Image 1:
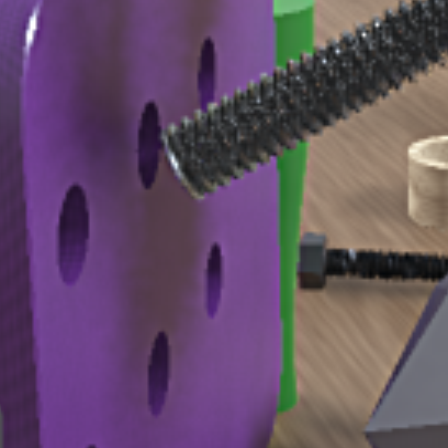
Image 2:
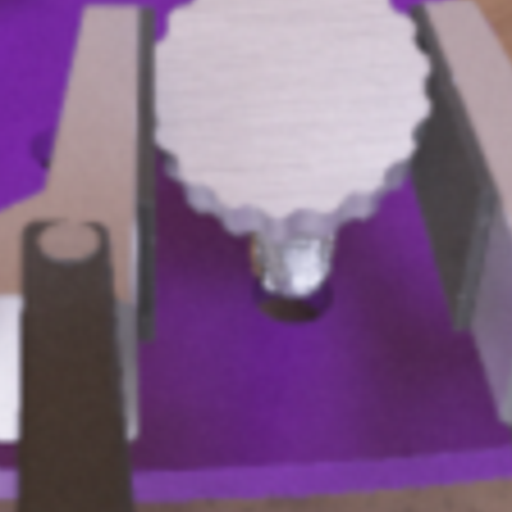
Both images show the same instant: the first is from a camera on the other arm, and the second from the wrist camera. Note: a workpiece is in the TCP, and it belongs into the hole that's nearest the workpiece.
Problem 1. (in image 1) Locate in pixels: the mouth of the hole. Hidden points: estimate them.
[149, 144]

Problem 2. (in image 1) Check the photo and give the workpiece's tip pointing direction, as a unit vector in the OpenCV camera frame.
[-0.86, 0.48, 0.19]

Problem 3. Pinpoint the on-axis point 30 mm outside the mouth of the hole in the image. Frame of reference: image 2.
[313, 155]

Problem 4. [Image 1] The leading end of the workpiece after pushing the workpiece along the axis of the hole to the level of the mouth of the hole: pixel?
[150, 164]

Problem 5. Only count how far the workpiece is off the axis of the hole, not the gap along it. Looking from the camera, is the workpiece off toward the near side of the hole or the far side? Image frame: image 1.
Far side

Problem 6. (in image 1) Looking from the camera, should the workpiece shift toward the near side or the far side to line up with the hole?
Near side

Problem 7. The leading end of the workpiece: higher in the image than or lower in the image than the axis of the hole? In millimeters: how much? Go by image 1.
Lower, 3 mm

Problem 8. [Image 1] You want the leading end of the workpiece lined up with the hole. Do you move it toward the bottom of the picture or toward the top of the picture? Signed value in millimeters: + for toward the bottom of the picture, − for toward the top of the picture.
-3

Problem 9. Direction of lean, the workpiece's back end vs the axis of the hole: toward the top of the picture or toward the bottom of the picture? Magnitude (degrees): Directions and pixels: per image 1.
Up, 30.3°

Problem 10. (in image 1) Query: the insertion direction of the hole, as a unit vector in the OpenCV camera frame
[-0.97, -0.03, 0.24]

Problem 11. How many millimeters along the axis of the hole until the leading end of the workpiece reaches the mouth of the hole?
4 mm

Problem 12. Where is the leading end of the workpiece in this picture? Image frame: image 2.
[292, 262]

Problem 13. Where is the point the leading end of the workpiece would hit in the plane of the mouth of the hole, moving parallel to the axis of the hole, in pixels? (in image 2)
[289, 280]

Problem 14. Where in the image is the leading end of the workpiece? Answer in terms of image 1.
[179, 165]

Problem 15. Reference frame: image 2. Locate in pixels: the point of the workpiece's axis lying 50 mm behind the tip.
[289, 163]

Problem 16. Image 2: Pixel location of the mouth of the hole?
[292, 294]

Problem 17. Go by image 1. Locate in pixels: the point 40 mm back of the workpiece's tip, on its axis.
[422, 32]
